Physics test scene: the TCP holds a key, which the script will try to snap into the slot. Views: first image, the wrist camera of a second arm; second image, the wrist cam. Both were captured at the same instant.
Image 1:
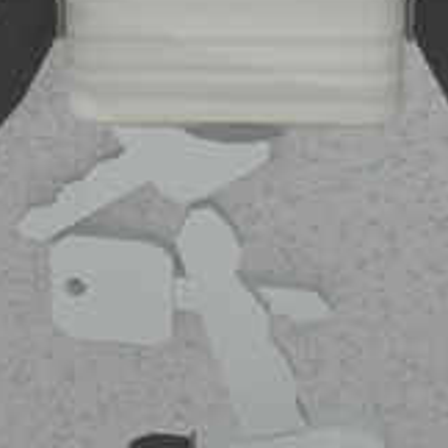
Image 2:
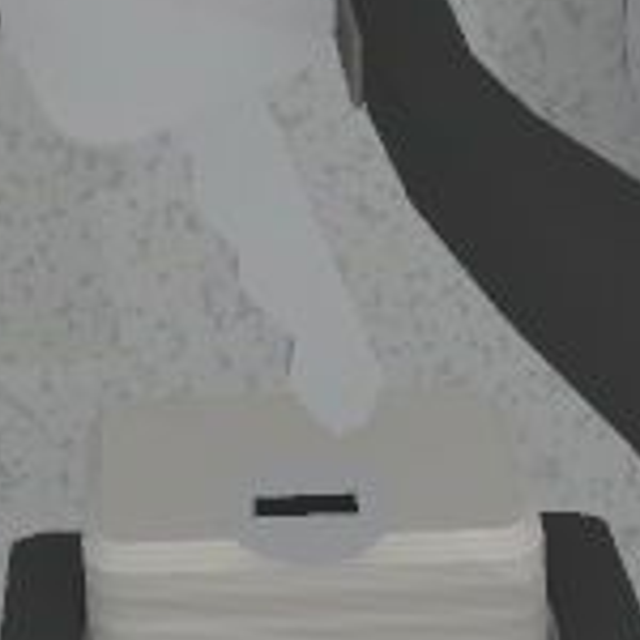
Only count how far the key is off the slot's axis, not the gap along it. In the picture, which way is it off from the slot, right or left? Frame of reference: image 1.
left

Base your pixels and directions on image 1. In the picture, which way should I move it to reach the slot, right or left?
right

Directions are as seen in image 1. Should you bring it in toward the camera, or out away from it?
Out away from it

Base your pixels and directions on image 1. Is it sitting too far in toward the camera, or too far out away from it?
Too far in toward the camera

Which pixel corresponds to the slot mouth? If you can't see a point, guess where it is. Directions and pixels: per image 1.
(235, 113)

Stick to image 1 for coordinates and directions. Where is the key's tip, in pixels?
(201, 203)

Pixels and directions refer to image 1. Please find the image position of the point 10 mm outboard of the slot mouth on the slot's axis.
(235, 194)

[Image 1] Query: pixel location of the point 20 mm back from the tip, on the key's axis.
(254, 356)

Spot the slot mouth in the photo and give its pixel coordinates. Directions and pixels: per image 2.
(305, 505)

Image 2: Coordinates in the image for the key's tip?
(348, 421)

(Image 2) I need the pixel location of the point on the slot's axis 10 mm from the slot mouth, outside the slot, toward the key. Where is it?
(296, 397)

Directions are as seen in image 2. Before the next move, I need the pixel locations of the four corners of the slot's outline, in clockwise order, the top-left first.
(252, 497), (355, 493), (359, 513), (254, 517)

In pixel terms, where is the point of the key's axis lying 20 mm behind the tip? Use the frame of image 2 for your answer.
(255, 206)

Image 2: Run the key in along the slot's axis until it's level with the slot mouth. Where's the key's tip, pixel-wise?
(356, 527)

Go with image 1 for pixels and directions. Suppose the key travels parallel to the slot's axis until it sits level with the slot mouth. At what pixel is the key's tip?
(200, 124)
